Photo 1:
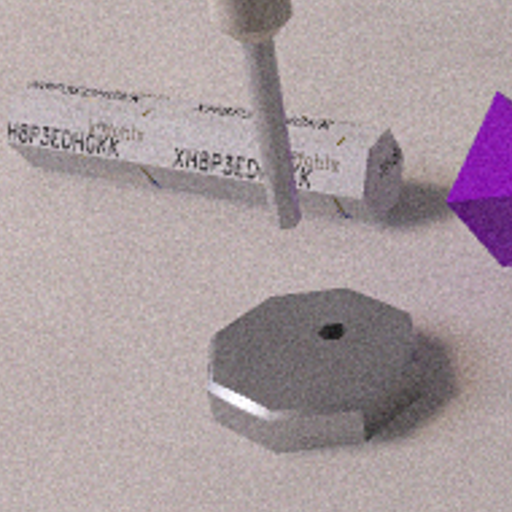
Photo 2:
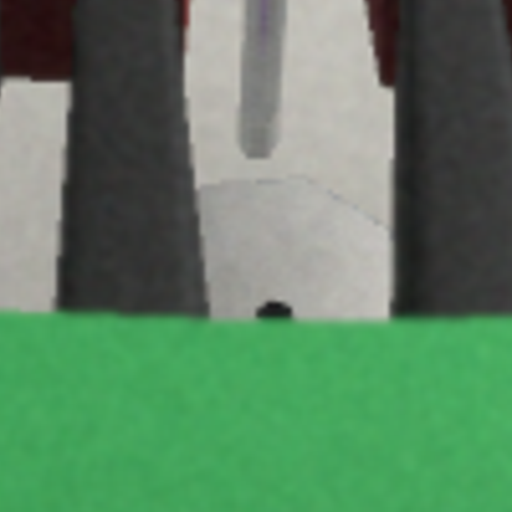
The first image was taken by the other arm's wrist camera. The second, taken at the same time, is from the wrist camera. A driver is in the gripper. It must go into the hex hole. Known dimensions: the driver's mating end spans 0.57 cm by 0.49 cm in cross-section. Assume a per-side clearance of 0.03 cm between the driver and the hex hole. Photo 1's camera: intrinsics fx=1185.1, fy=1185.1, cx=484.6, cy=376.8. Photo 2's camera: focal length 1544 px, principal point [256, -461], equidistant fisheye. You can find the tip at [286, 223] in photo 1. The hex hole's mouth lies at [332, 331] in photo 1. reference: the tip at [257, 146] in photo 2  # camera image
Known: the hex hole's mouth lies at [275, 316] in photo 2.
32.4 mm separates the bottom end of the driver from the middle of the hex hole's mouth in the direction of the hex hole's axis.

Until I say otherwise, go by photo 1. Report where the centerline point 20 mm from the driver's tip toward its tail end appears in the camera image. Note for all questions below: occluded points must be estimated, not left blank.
[270, 124]
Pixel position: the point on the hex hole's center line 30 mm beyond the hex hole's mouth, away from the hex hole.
[313, 205]
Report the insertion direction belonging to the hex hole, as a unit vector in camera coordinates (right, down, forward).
[0.05, 0.78, 0.62]
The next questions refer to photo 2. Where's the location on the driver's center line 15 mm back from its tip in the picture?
[261, 80]
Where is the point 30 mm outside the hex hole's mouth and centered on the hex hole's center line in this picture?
[291, 212]
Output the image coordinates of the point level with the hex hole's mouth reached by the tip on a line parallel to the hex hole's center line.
[244, 263]
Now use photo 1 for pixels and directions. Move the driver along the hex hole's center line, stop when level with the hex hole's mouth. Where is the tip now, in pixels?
[310, 362]
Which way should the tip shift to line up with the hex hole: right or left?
Right
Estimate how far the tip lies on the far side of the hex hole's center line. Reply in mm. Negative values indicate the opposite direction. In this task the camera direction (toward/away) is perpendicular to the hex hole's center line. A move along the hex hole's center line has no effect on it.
-9.4
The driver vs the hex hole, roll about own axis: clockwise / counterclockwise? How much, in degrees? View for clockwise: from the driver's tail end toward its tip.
Unclear from this view: somewhere between 1° clockwise and 33° counterclockwise. A closer look or another angle would help.
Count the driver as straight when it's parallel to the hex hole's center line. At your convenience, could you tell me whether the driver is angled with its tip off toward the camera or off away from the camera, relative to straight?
Away
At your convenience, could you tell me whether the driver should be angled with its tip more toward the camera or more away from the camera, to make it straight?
Toward
